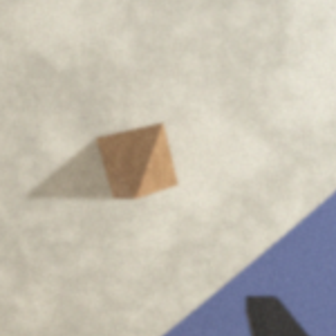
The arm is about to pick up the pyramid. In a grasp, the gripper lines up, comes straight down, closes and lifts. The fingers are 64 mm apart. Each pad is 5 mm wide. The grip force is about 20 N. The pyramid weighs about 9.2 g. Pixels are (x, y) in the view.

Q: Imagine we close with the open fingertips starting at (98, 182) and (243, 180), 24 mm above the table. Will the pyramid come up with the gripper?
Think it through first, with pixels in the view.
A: Way in: clear.
The fingers overlap it by 18 mm from their tips.
Width at the pads: 15 mm
Once gripped, the pads press on it about 20° from head-on.
Weight: about 9.2 g
Center of mass: (137, 170), 1 mm horizontally from the middle of where it's gripped
The pads can hold that.
Answer: Yes.
